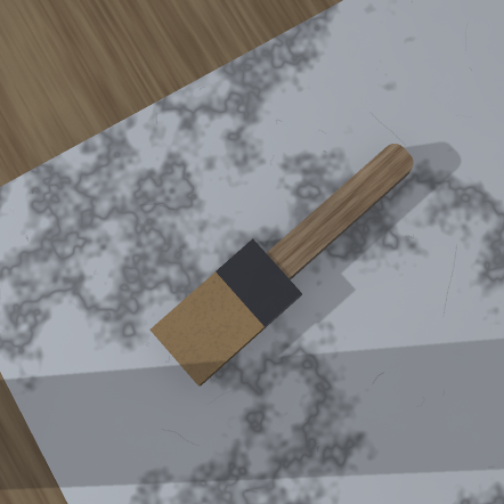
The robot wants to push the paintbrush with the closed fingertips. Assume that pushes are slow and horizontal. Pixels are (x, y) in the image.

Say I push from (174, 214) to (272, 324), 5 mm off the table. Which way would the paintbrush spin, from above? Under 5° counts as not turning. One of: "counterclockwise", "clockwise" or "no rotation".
counterclockwise
